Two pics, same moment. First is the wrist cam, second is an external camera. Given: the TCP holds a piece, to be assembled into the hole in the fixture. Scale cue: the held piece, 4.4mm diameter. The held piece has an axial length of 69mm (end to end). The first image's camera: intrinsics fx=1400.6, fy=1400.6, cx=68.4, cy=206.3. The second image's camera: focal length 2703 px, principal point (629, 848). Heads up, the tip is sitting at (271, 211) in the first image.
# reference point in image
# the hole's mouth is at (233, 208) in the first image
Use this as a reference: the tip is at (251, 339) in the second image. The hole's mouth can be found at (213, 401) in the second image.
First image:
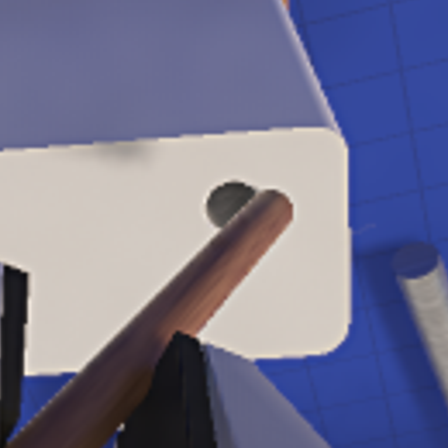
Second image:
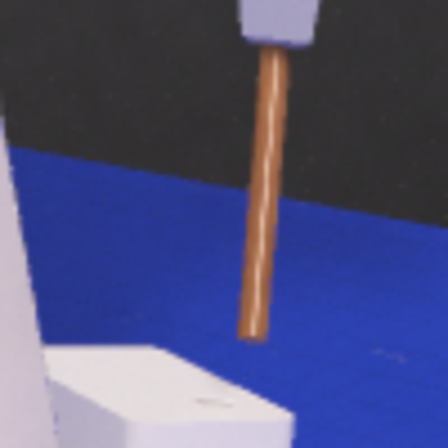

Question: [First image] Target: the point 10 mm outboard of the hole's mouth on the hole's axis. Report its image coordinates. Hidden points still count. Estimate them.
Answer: (243, 252)

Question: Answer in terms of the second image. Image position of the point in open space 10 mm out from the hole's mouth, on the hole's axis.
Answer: (217, 333)

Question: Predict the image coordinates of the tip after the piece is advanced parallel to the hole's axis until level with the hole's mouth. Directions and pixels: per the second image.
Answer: (247, 405)

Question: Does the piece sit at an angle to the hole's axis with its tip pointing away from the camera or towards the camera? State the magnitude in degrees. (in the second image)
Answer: Towards, 23°

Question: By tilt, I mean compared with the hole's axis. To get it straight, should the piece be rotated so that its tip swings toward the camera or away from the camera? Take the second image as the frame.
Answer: Away from the camera

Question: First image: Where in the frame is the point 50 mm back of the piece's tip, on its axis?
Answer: (95, 403)

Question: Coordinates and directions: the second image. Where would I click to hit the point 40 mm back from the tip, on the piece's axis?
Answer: (274, 70)

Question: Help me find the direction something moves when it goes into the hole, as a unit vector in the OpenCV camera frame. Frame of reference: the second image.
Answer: [-0.12, 0.93, 0.36]

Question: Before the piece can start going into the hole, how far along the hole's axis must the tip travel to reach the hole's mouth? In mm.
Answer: 9.8 mm

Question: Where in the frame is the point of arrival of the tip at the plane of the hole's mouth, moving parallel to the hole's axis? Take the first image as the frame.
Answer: (259, 170)

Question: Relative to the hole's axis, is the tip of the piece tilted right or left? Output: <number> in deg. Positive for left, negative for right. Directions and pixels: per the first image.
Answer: -17

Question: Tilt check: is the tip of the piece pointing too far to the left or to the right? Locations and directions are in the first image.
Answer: right

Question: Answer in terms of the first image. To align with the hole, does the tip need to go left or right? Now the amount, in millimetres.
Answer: Left, 3.6 mm

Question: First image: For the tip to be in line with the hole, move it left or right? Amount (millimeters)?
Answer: Left, 3.6 mm
